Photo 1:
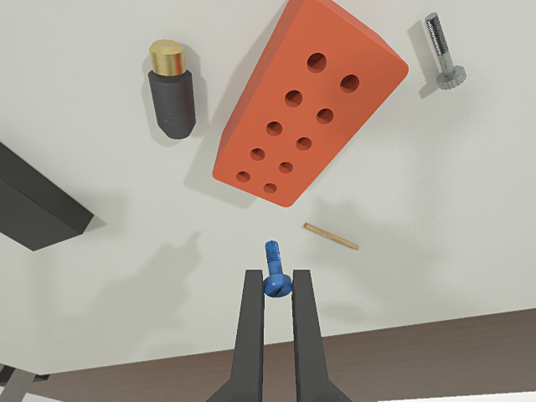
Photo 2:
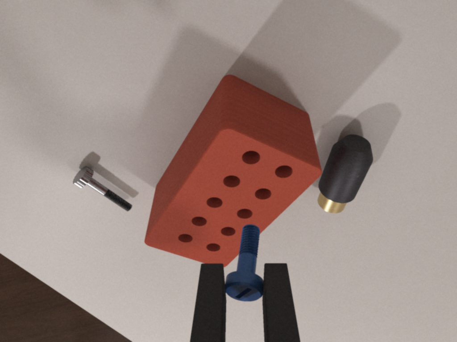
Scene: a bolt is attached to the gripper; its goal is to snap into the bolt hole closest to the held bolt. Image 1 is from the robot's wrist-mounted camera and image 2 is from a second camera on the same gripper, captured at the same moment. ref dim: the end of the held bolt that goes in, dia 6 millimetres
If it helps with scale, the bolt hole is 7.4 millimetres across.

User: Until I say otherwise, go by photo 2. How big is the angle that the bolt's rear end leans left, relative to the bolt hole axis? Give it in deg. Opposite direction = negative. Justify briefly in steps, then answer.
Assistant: Tip at (251,229)
20 mm back along its center line: (244,284)
If it were straight, that would be at (253,283)
The difference has a component of 8.6 px left
At about 3.38 px/mm, that's 8.6 / 3.38 = 2.5 mm
Its rear end leans asin(2.5 / 20) = 7° that way, so its tip points right
Answer: 7

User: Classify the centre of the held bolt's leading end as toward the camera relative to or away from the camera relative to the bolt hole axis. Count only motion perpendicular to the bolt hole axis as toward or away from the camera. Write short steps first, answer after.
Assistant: Photo 2: tip at (251,229), bolt hole at (251,157)
Photo 1: tip at (271,244), bolt hole at (270,188)
Let g be the gap along the axis, d the offset away from photo 2's camera, and s the offset to the right in photo 2
s ≈ -0.8 mm
In photo 2 it looks 23.9 mm out along the axis: 0.67 g + 0.74 d = 23.9
In photo 1 it looks 24.9 mm out along the axis: 0.67 g - 0.74 d + 0.05 s = 24.9
Solving: g = 36.4 mm, d = -0.7 mm
Answer: toward
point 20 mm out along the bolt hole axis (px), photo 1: (269,215)
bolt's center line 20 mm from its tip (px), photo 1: (277,284)
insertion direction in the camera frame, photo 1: [0.02, -0.70, 0.72]
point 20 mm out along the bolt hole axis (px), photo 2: (252,194)
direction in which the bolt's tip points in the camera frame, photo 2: [0.14, -0.71, 0.69]
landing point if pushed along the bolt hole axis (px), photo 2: (248,156)
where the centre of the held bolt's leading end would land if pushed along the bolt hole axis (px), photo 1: (271,189)
